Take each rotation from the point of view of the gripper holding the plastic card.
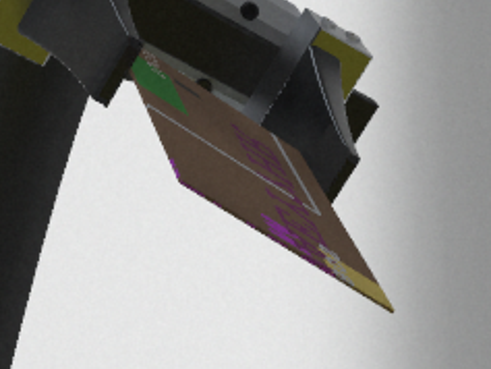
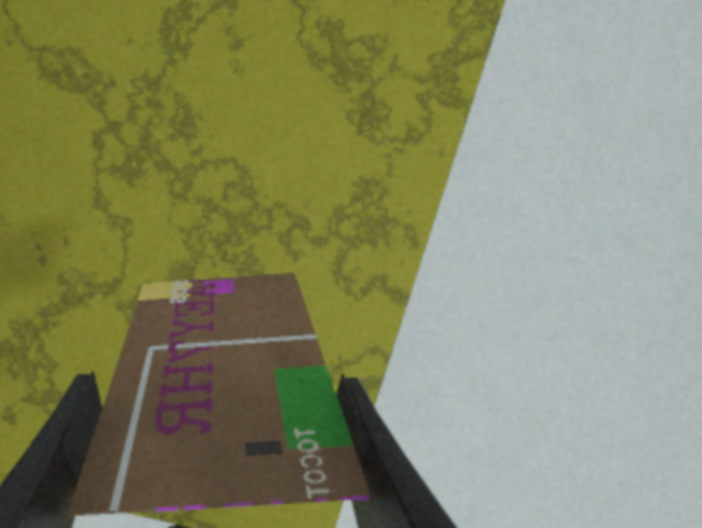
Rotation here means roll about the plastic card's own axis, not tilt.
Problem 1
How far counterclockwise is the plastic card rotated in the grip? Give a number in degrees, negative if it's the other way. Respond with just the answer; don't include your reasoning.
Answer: 6
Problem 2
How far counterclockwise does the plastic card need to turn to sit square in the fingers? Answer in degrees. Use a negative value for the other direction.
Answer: -6
